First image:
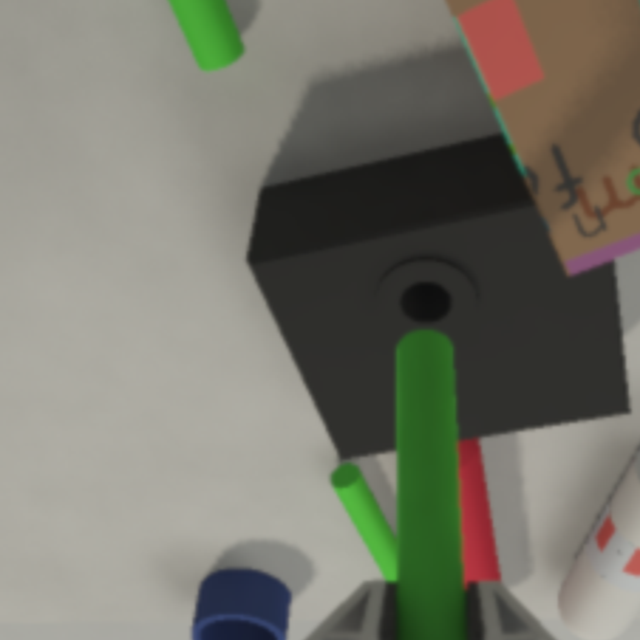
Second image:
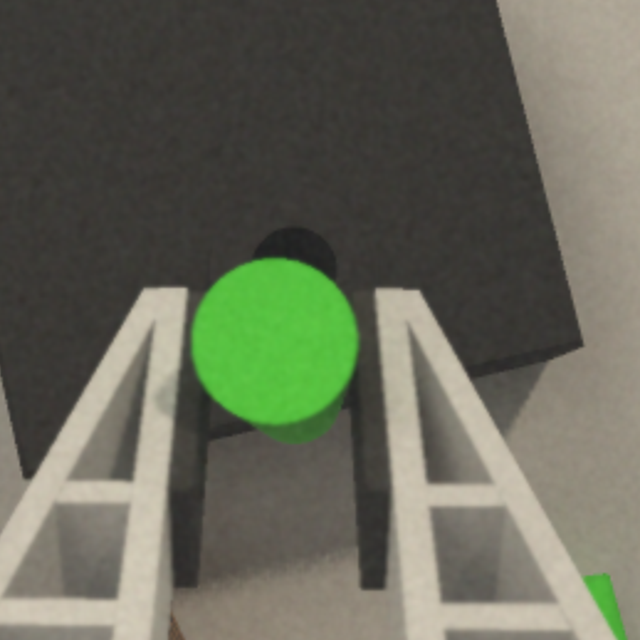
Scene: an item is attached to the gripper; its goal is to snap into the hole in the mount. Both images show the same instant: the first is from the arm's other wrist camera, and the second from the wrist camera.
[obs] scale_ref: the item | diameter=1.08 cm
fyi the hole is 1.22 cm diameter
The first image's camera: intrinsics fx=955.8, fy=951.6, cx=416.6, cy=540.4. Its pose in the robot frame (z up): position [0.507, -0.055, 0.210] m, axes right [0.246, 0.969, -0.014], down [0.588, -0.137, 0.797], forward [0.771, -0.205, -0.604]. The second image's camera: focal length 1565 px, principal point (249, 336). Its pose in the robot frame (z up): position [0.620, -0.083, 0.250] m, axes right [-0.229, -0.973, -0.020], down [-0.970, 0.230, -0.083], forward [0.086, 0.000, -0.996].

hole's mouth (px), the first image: (426, 302)
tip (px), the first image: (424, 351)
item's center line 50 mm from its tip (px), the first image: (430, 560)
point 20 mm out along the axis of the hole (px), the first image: (425, 361)
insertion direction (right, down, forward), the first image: [0.01, -0.80, 0.60]
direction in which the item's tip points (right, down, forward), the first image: [-0.01, -0.80, 0.60]
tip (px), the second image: (294, 396)
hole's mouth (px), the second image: (293, 269)
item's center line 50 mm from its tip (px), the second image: (284, 368)
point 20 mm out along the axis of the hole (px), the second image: (295, 250)
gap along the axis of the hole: 38.8 mm
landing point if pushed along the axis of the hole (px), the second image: (292, 409)
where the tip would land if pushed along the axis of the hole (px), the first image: (426, 231)
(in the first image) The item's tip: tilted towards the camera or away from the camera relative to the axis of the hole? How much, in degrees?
0°
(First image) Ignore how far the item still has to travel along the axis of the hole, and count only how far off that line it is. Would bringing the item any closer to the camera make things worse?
Yes
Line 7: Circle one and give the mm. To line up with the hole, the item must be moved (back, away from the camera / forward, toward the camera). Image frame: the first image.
Back, away from the camera, 19.5 mm
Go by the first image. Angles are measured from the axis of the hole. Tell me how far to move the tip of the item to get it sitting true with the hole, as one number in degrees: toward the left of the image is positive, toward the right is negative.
-2°
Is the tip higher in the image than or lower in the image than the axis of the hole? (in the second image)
lower
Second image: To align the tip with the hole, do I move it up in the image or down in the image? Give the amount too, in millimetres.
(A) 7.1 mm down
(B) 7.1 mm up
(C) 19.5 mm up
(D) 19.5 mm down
C
